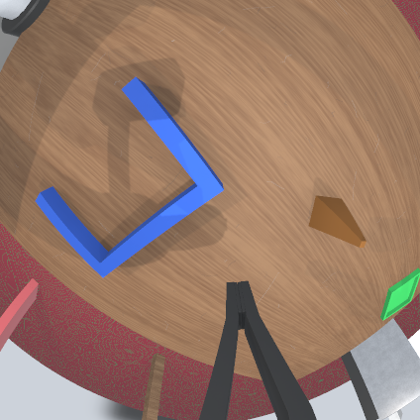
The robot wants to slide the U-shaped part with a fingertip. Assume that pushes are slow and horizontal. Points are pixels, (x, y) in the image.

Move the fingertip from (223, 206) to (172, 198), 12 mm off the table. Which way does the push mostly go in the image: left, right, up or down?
left

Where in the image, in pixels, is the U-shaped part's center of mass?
(125, 205)

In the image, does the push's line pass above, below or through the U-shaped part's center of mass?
Above it

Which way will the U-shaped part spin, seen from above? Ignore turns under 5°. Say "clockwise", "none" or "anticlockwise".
anticlockwise
